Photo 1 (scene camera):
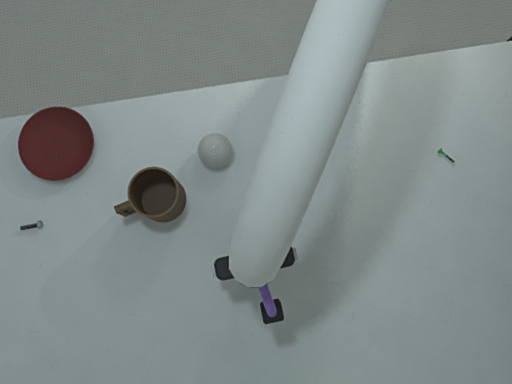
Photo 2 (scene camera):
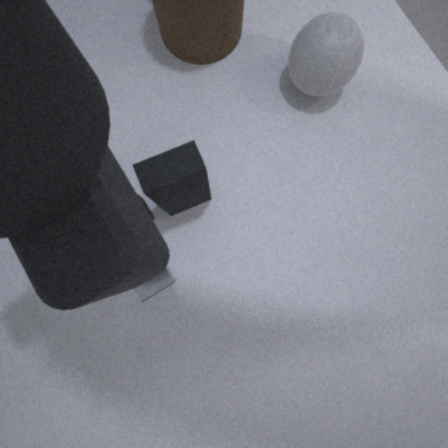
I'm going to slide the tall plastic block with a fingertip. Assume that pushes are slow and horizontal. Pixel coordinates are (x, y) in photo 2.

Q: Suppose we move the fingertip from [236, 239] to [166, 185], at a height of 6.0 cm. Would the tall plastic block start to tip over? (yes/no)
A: yes
